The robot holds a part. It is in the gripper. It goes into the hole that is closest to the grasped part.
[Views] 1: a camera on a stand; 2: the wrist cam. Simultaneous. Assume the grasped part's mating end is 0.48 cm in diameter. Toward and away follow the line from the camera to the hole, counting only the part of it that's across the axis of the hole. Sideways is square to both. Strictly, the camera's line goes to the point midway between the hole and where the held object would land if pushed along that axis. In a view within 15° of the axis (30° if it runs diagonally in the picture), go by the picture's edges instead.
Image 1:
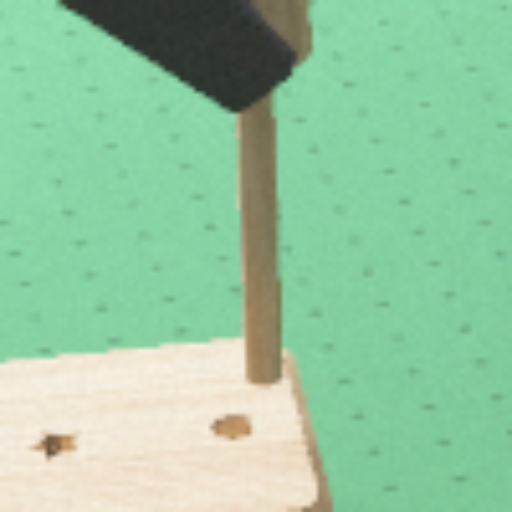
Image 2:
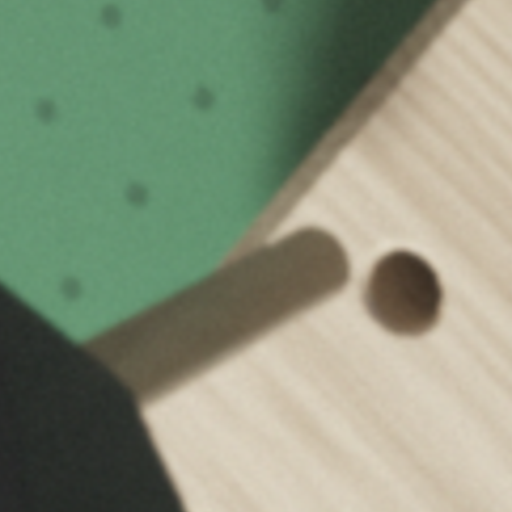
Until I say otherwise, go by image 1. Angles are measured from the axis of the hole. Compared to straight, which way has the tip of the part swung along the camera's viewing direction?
Toward the camera
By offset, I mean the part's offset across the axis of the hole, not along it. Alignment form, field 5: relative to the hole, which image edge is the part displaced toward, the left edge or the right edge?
Right edge
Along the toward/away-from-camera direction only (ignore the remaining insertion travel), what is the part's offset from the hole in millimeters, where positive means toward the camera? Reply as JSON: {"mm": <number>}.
{"mm": -0.6}
